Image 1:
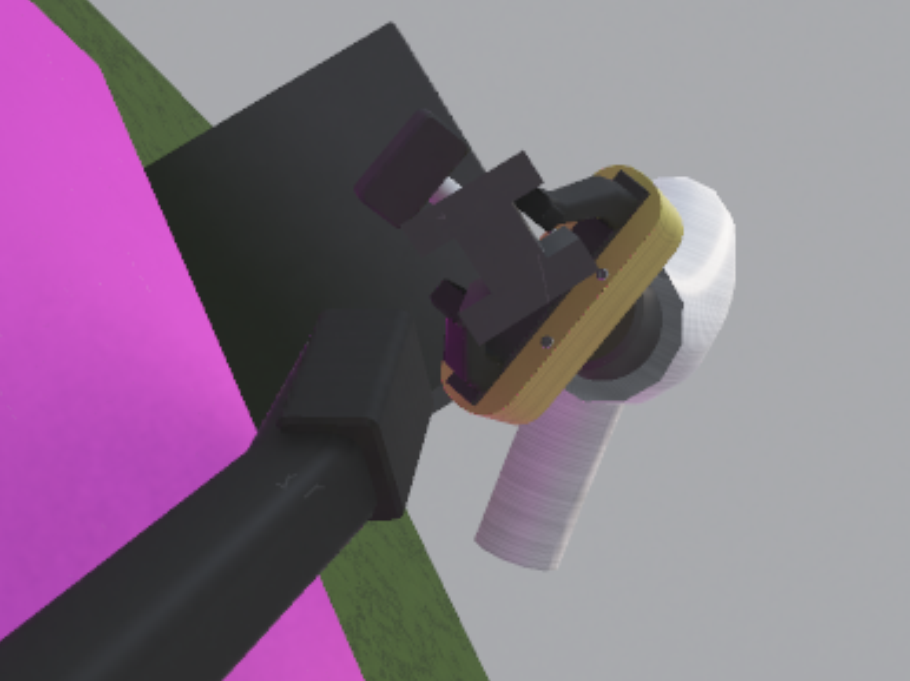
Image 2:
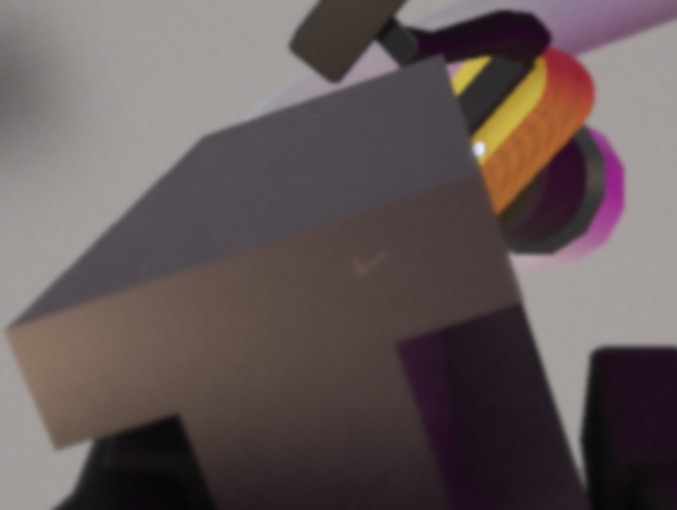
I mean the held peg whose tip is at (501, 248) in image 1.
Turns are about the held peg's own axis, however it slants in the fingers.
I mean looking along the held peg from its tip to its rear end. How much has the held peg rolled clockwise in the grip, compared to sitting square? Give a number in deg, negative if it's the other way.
+18
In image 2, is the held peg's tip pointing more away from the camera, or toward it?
away
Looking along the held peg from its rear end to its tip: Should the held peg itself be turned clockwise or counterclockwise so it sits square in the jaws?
clockwise
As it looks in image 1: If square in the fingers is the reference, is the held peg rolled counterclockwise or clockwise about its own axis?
clockwise
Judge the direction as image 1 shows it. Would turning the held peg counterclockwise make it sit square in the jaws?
yes
